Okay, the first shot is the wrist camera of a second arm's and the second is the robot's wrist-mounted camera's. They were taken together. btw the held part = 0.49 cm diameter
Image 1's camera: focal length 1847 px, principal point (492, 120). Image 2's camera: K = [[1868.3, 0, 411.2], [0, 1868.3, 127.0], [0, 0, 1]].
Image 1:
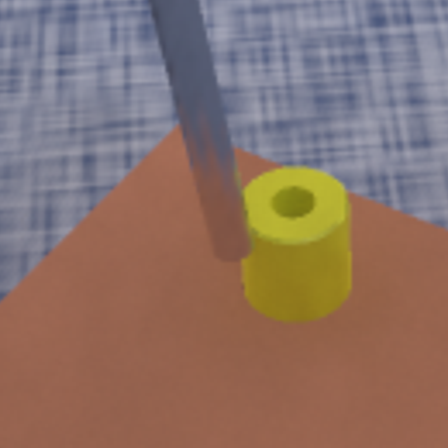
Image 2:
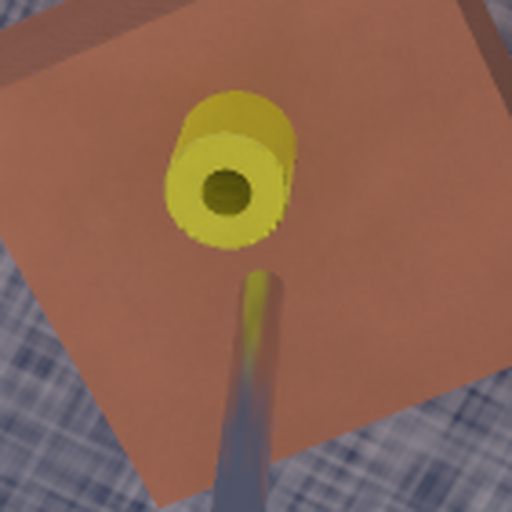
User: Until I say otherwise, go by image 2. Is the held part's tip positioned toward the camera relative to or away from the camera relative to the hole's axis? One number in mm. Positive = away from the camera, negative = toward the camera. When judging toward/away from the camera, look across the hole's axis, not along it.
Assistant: +9.3

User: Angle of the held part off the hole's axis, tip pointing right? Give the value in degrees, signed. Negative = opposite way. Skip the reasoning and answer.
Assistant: -2

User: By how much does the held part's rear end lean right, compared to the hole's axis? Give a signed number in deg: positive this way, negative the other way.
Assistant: +2

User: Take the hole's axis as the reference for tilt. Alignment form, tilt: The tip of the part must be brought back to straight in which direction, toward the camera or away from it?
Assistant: The tip must be brought back 6° away from the camera.

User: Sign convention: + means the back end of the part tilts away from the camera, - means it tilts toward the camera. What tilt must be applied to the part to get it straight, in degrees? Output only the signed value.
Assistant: -6
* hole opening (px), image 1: (293, 202)
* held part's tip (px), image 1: (233, 245)
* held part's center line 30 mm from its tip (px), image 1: (186, 55)
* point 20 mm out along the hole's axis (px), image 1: (285, 71)
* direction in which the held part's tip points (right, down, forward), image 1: [0.06, 0.69, 0.72]
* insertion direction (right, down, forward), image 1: [-0.03, 0.75, 0.66]
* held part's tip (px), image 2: (262, 289)
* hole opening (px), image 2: (226, 193)
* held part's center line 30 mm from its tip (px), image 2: (243, 464)
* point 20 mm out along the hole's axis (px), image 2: (206, 273)
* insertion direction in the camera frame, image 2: [0.00, -0.35, 0.94]
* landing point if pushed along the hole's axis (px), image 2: (263, 282)
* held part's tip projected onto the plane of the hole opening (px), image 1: (234, 257)

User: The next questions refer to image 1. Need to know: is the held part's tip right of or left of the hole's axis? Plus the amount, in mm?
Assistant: left, 7.2 mm
